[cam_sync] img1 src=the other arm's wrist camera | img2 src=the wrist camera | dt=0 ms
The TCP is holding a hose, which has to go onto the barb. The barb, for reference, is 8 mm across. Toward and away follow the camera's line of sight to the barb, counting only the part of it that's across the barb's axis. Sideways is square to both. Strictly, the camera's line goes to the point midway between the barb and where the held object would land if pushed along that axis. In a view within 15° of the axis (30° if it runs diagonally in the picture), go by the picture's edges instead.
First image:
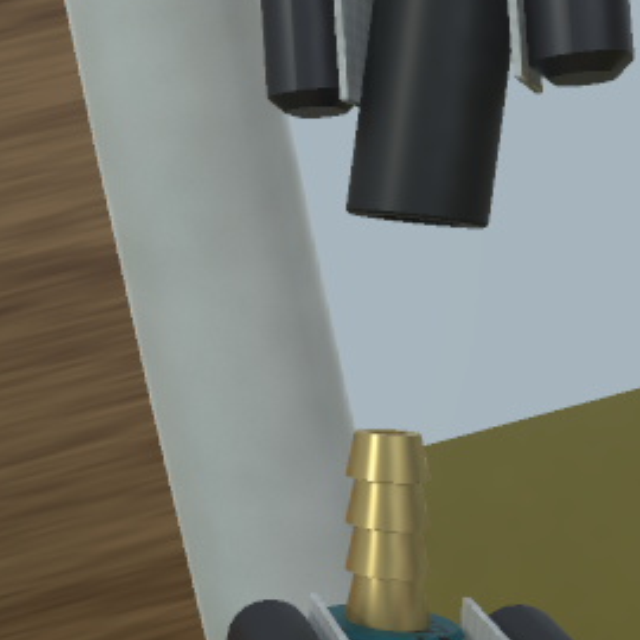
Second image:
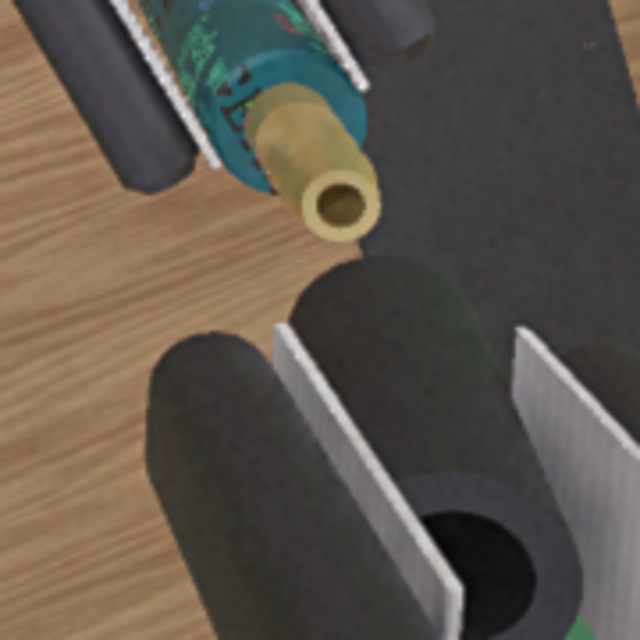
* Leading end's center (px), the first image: (415, 220)
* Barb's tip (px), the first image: (387, 432)
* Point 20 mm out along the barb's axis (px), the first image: (388, 232)
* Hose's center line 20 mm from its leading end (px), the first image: (441, 22)
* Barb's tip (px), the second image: (340, 205)
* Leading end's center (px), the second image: (382, 341)
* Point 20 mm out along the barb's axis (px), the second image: (411, 315)
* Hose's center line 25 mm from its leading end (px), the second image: (448, 545)
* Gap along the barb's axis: 21.2 mm
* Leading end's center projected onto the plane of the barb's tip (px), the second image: (311, 221)
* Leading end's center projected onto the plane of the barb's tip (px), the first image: (414, 432)
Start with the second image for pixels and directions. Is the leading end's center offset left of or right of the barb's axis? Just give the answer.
Left
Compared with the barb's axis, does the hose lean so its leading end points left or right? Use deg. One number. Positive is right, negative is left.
6.7
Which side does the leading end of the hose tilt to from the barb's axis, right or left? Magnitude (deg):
Right, 6.7°
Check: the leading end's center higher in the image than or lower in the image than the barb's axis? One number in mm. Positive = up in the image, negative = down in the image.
-1.4
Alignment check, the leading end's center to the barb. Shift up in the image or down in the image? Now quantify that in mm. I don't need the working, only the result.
Up, 1.4 mm
